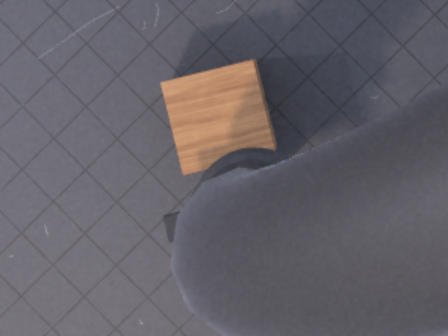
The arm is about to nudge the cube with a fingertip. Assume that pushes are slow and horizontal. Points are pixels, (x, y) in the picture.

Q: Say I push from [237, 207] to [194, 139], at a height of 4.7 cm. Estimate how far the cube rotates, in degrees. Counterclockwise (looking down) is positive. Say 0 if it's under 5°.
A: -19
